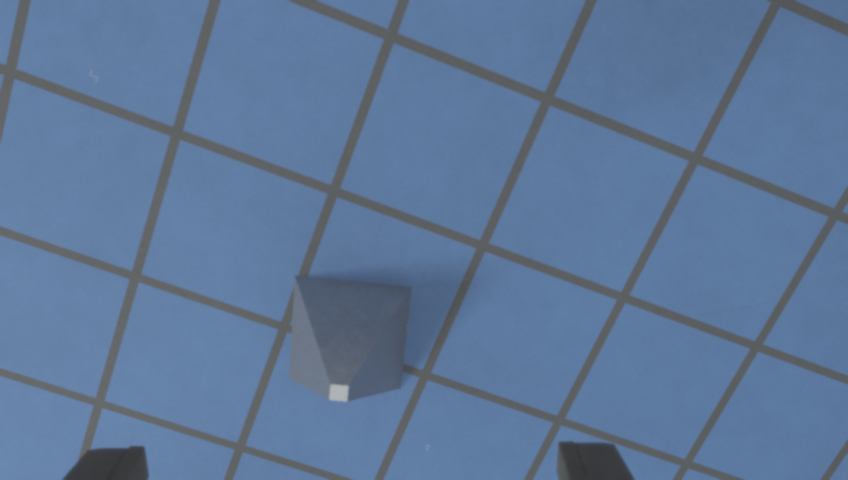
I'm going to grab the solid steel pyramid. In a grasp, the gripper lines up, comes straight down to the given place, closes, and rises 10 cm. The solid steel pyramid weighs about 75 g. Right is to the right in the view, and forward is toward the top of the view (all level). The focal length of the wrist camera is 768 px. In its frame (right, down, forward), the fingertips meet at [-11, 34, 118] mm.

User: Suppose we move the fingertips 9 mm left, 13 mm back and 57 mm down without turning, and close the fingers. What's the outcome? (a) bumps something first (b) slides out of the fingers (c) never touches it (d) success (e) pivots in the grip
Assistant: d
